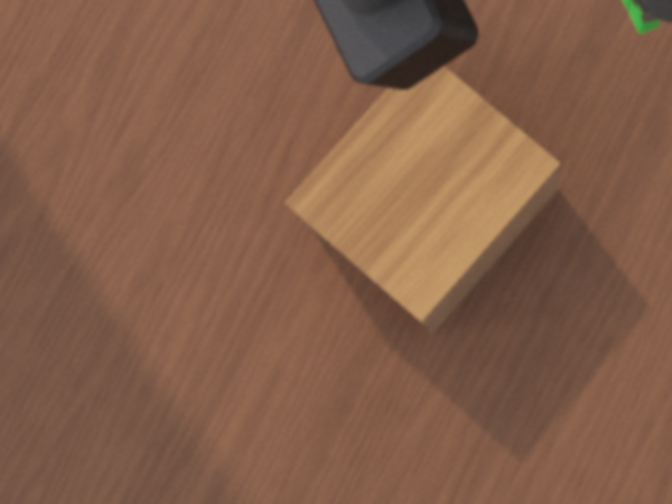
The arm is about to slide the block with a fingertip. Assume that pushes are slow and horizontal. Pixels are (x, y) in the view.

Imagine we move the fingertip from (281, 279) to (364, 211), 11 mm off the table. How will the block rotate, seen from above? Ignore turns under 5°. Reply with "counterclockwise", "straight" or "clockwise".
clockwise
